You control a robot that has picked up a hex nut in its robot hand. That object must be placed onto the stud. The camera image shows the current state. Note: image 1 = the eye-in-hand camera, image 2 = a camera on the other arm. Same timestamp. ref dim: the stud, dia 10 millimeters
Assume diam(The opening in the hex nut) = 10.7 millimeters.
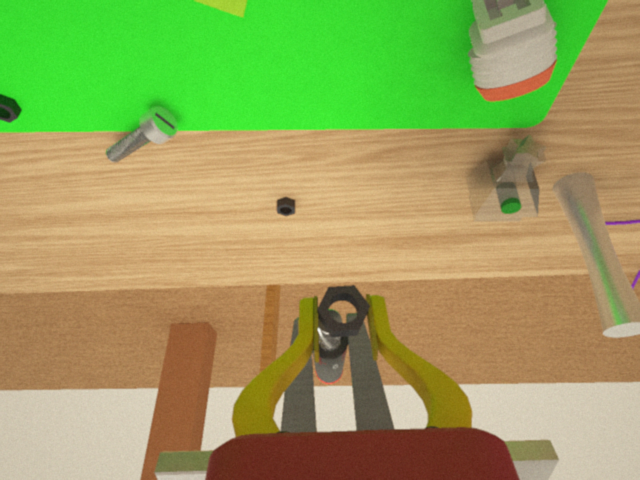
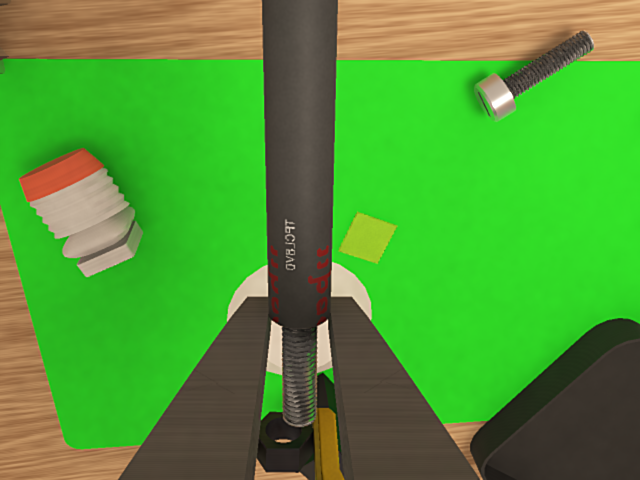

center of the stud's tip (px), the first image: (329, 321)
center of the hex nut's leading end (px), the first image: (342, 314)
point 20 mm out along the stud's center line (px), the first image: (329, 306)
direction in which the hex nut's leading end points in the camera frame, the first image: [-0.01, 0.44, 0.90]
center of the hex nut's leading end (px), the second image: (283, 429)
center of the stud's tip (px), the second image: (299, 416)
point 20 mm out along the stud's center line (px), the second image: (299, 470)
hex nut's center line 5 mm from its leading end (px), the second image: (283, 442)
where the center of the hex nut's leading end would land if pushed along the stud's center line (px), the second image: (283, 415)
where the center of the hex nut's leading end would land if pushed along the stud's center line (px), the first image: (341, 318)
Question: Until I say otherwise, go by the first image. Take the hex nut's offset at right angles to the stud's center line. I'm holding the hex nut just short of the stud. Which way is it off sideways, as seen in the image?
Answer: Right.
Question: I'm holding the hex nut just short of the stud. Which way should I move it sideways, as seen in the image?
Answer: Left.
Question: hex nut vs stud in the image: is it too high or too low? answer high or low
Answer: high
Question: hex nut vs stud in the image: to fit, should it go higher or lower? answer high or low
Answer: low
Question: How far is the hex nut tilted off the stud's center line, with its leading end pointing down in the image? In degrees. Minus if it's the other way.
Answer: +1.6
